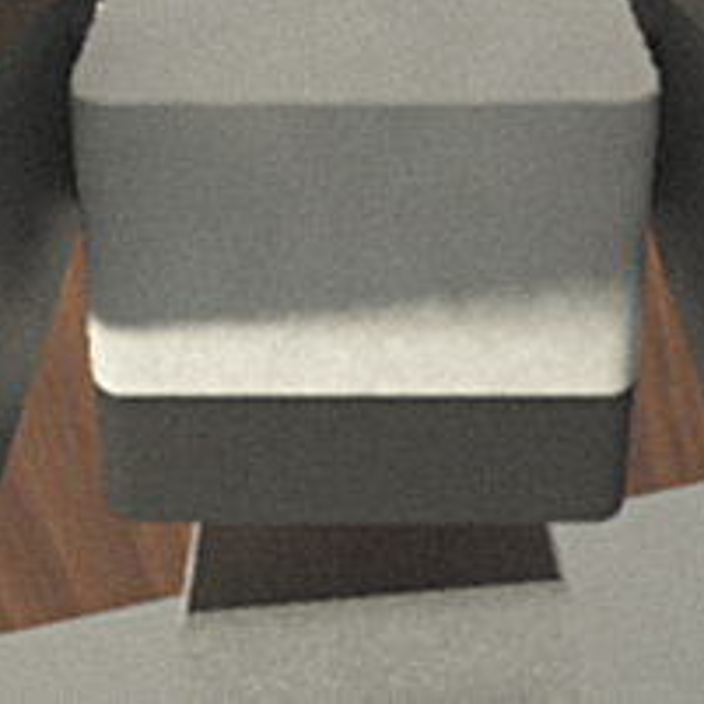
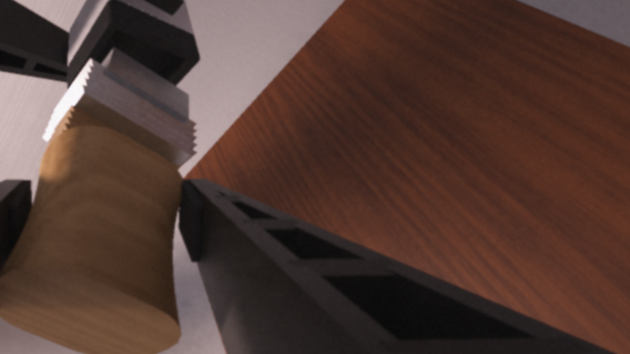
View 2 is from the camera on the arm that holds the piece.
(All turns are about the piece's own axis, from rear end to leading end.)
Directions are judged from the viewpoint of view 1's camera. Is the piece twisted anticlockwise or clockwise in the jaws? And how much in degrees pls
31° anticlockwise

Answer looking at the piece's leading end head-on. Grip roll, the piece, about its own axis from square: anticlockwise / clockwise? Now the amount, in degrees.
31° anticlockwise

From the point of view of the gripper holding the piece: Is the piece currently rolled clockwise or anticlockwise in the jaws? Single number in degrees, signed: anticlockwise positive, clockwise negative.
-31

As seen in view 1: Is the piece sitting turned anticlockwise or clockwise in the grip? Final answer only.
Anticlockwise
